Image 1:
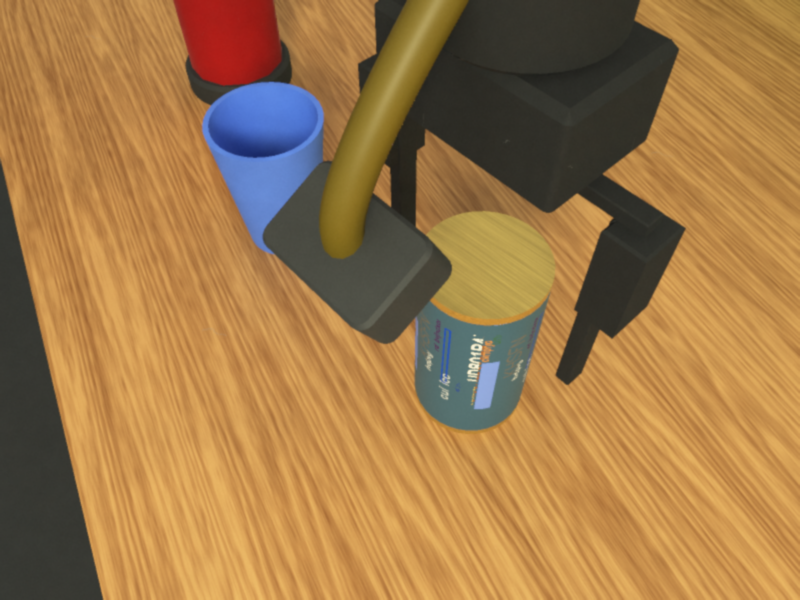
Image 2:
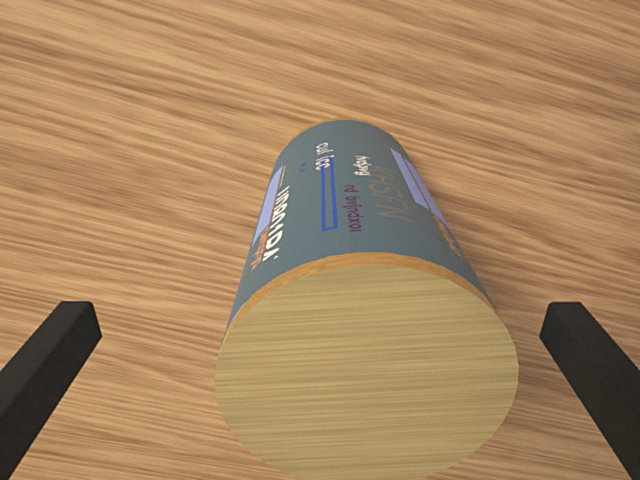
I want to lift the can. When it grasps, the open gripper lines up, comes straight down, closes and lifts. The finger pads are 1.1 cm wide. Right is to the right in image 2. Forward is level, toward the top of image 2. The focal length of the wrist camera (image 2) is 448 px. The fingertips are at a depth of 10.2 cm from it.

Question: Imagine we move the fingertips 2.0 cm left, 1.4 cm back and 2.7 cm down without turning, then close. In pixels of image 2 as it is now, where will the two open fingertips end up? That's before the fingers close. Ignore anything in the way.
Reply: [82, 299] and [421, 300]

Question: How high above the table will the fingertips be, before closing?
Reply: 8.5 cm

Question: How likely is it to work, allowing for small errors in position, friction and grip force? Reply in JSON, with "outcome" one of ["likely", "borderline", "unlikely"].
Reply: {"outcome": "unlikely"}

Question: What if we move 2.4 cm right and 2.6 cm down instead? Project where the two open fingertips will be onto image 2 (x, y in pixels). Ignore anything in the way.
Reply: [228, 258] and [587, 259]

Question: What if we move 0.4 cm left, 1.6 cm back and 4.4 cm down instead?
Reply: [158, 272] and [460, 273]
